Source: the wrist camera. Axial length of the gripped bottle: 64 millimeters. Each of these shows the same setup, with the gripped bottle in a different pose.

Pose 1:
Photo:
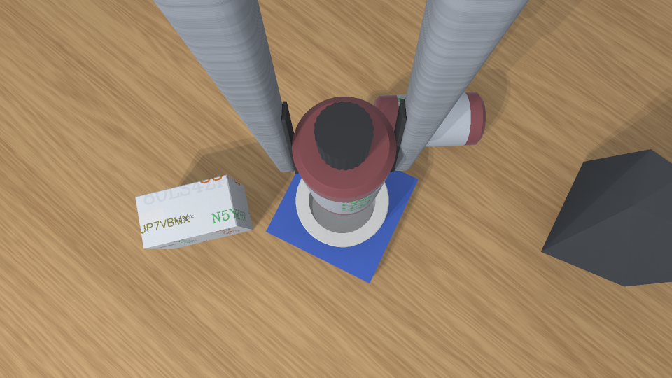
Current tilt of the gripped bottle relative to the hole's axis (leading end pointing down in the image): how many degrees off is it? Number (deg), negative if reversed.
0
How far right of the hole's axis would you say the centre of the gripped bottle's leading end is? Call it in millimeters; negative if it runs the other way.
1.1
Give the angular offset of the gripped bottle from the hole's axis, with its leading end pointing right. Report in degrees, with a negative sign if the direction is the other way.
0
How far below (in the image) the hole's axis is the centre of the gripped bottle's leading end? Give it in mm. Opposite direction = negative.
-3.6
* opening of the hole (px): [342, 199]
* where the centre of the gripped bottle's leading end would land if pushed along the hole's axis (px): [344, 191]
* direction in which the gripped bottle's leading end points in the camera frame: [0.02, 0.15, 0.99]

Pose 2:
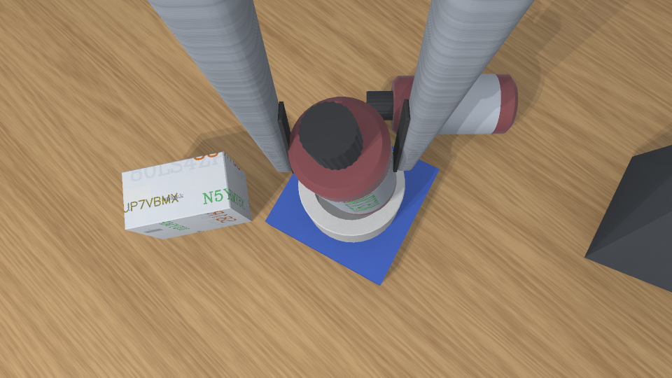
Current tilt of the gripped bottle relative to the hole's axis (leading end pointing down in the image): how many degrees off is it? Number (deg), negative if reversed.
-5
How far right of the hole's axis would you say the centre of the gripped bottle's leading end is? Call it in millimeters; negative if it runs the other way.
3.8
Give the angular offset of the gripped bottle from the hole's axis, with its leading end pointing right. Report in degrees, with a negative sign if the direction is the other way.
7
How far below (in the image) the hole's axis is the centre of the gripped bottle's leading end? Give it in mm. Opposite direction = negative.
0.8
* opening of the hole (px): [351, 182]
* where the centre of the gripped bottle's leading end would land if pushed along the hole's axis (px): [361, 184]
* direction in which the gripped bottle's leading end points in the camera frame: [0.18, 0.15, 0.97]
